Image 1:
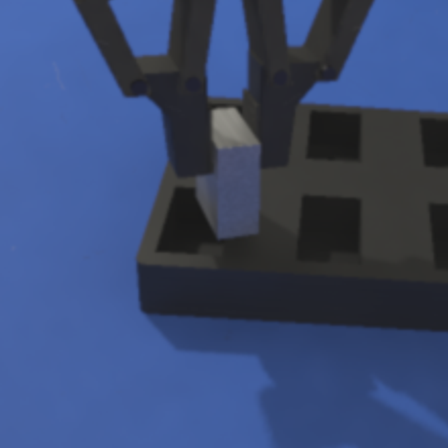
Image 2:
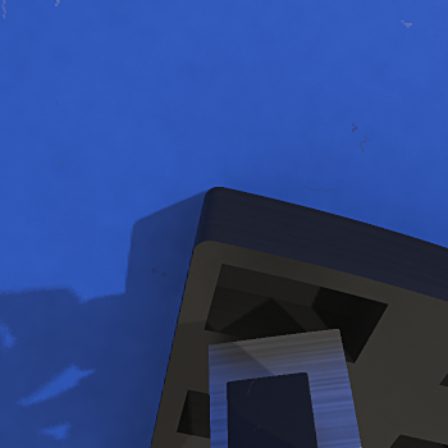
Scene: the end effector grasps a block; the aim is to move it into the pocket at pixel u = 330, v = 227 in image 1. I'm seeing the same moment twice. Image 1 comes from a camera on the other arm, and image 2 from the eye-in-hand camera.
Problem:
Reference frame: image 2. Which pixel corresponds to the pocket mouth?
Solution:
[247, 424]

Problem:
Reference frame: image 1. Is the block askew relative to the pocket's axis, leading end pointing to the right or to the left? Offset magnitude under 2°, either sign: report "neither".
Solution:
neither

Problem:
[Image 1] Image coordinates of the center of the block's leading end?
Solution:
[226, 214]

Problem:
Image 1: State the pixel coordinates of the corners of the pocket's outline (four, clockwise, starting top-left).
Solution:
[302, 194], [361, 198], [361, 264], [295, 260]

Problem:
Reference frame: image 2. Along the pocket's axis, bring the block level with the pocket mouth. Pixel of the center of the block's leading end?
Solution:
[277, 343]

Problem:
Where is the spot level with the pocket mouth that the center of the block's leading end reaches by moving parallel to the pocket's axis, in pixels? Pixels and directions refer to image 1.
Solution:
[226, 223]

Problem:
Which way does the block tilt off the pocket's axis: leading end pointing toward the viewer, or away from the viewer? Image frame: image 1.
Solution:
Toward

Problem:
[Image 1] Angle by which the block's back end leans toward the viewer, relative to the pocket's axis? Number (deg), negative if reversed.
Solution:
-7.0

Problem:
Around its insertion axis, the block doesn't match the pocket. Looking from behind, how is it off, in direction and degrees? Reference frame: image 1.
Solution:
Counter-clockwise by 21.7°

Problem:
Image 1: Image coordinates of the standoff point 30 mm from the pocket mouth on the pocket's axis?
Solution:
[336, 149]

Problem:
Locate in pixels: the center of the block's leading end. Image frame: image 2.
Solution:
[276, 355]

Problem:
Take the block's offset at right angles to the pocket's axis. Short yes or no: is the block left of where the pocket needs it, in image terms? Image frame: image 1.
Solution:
Yes

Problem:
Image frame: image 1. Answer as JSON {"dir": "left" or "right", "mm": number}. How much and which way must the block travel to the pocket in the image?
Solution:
{"dir": "right", "mm": 33.7}

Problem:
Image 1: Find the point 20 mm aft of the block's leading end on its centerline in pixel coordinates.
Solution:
[226, 158]

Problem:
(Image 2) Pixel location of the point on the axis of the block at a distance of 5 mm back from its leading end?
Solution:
[278, 372]

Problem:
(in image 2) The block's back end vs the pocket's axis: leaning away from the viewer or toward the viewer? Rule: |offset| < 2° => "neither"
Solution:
neither

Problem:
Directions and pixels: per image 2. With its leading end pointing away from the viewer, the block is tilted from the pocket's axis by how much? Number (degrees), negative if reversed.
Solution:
-0.9
